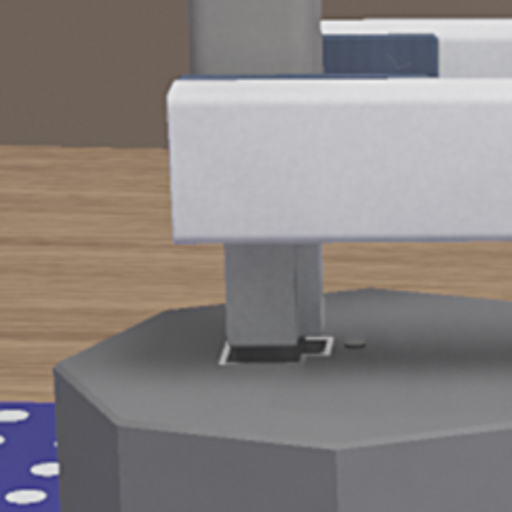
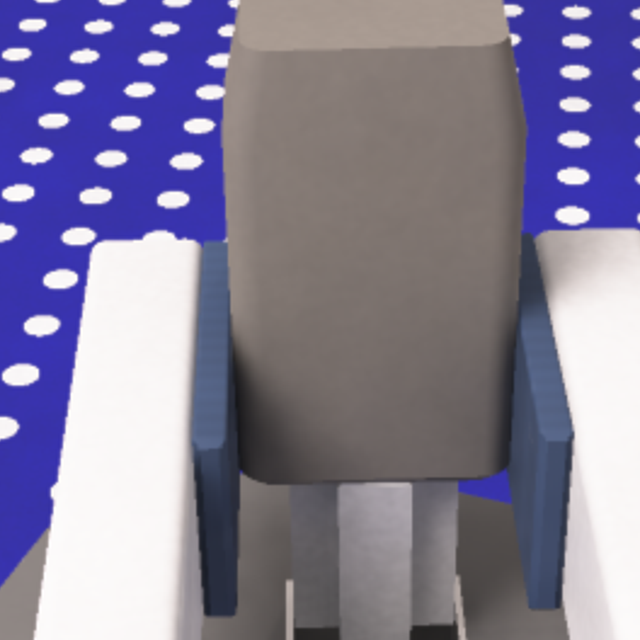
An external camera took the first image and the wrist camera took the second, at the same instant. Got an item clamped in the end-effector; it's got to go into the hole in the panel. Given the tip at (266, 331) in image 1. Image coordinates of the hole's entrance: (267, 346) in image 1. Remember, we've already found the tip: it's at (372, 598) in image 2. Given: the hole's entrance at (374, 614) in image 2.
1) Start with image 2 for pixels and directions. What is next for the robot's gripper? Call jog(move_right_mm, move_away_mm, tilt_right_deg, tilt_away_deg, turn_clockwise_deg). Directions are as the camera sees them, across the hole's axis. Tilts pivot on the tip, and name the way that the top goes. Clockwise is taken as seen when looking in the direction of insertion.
jog(0.2, 0.0, 0, 0, 0)
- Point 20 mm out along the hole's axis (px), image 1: (260, 146)
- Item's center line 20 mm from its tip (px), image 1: (259, 130)
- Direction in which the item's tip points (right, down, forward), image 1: [0.00, 0.96, 0.29]
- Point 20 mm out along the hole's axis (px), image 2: (374, 395)
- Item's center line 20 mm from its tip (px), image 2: (372, 376)
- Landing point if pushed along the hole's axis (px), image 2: (372, 614)
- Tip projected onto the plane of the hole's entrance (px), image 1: (267, 347)
